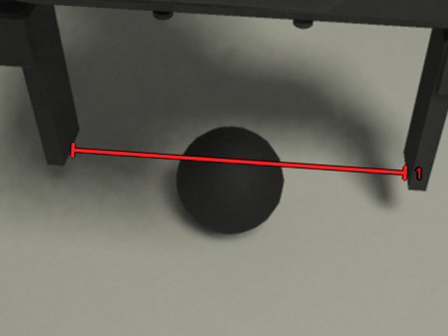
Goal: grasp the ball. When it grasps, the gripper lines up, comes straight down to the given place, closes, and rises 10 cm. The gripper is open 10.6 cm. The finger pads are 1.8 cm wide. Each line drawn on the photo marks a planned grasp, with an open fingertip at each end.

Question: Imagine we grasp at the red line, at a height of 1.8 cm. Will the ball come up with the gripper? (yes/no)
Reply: yes
